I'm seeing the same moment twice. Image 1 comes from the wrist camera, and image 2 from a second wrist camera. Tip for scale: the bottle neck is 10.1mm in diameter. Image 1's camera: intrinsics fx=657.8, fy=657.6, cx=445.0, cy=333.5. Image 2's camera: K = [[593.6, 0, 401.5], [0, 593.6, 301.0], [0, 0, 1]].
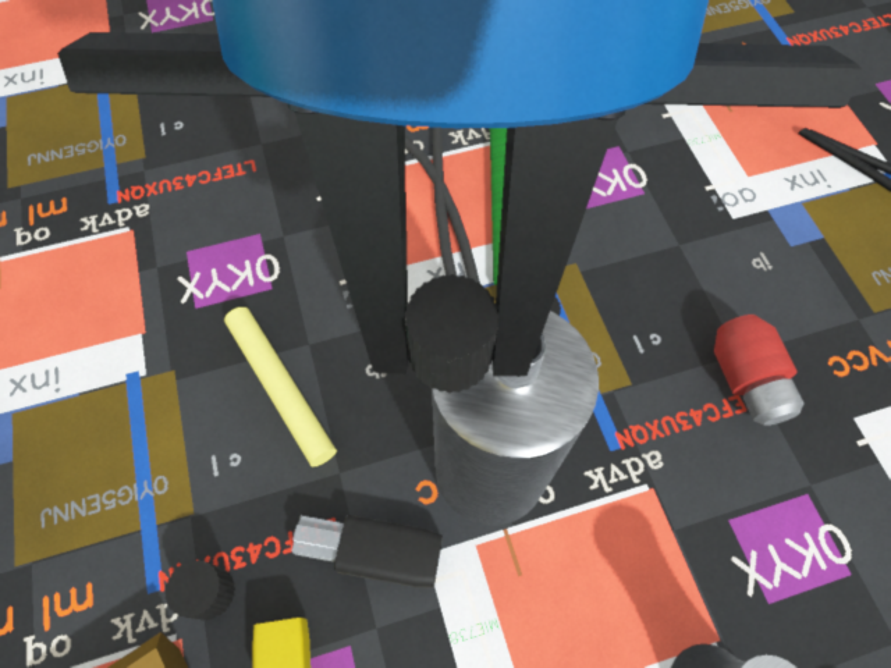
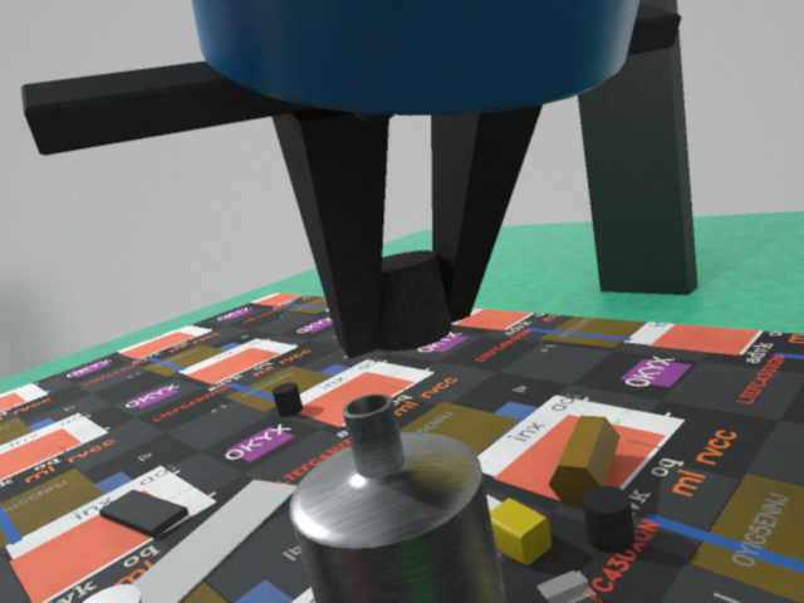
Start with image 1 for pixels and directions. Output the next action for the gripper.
Shift the grasped lid 14.4 mm right and 8.2 mm to the far side. Then slide it straight on.
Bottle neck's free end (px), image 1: (522, 344)
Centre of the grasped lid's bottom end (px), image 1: (450, 353)
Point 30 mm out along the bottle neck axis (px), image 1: (541, 270)
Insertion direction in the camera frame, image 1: [0.00, 0.44, 0.90]
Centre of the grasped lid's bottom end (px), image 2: (413, 336)
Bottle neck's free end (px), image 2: (367, 404)
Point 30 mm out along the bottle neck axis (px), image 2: (332, 256)
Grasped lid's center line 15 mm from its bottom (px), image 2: (398, 268)
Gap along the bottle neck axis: 8.0 mm
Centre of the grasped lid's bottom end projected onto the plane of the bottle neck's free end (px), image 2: (420, 370)
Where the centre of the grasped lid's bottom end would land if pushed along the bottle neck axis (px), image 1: (450, 369)

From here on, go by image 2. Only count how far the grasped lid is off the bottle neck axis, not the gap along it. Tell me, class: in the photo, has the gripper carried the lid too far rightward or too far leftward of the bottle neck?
It has carried it too far rightward.

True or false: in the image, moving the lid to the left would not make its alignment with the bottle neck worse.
True
